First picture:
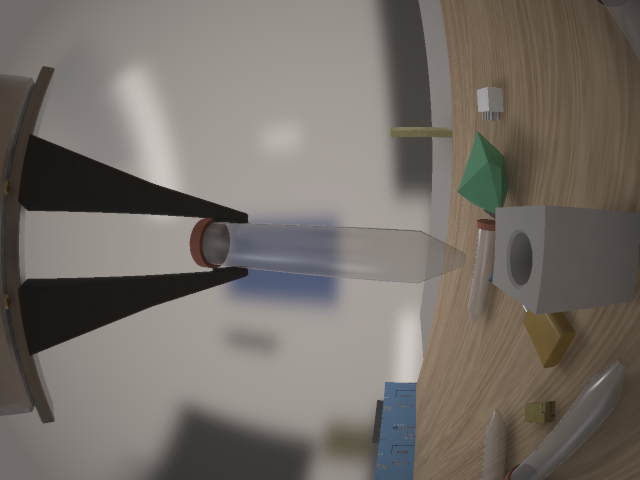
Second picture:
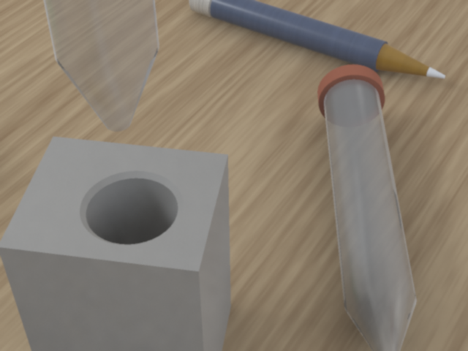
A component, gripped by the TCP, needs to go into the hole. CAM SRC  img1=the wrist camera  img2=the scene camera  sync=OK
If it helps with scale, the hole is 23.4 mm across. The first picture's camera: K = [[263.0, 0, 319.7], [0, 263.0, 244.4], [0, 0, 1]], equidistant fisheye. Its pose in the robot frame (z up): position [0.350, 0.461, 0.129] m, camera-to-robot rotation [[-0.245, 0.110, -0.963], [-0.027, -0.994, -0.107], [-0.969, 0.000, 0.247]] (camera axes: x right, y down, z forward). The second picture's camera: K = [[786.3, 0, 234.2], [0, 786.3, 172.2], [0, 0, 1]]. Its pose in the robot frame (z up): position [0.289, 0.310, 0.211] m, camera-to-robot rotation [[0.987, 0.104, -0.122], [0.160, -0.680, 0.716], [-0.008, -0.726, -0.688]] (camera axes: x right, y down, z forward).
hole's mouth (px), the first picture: (518, 259)
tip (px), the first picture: (464, 259)
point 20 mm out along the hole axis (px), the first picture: (479, 259)
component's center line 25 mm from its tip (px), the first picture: (407, 256)
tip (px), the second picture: (118, 124)
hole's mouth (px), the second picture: (131, 206)
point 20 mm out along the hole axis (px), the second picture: (123, 147)
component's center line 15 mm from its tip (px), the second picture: (110, 68)
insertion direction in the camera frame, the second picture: [0.01, 0.73, 0.69]
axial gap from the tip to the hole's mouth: 27 mm
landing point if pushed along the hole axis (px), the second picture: (130, 206)
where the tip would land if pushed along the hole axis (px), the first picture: (517, 259)

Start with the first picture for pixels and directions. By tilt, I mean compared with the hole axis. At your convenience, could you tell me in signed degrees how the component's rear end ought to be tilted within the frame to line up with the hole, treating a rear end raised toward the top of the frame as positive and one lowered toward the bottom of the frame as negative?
-3°

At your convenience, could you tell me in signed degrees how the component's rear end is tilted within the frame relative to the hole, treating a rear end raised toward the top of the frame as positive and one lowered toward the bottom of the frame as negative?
+3°

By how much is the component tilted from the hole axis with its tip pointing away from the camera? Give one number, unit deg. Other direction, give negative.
-1

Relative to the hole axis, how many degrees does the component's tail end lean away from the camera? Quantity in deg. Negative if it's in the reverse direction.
+1
